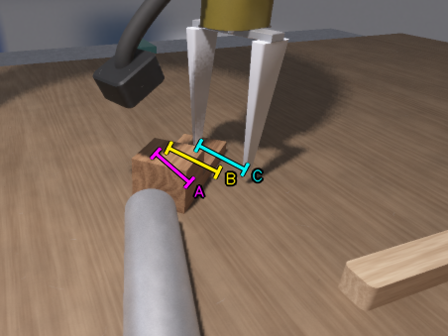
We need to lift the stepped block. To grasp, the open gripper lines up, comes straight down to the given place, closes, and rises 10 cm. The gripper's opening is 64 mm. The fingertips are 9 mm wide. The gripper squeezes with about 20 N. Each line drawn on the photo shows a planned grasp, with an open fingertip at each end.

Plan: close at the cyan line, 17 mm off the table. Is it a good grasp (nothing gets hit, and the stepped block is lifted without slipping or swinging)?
No.
